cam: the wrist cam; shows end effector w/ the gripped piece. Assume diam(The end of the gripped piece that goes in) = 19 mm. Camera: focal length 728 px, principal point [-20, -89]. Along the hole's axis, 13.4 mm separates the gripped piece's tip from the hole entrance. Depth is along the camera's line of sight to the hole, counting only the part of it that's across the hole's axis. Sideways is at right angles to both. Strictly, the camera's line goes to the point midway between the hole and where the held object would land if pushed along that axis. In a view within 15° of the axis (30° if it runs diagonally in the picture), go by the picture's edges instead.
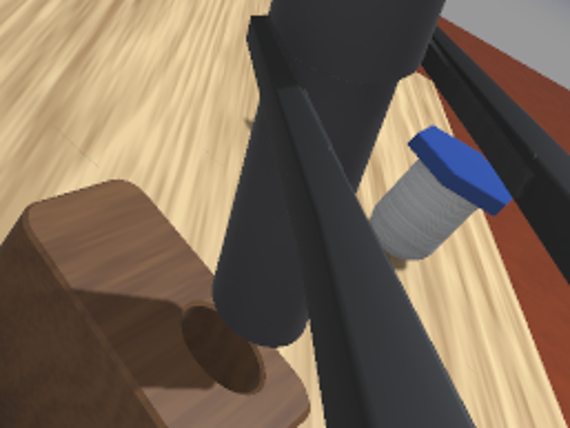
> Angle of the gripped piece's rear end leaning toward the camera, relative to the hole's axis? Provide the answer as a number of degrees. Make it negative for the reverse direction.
23
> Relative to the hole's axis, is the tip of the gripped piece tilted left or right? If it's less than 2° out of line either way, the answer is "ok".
Right
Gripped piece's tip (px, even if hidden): [256, 307]
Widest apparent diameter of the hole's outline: 106 px
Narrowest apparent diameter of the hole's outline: 54 px
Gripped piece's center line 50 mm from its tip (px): [309, 140]
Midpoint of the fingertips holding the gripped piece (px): [335, 25]
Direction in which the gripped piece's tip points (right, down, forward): [0.01, 0.86, 0.50]
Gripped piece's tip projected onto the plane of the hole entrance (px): [222, 345]
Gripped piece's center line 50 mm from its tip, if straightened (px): [408, 140]
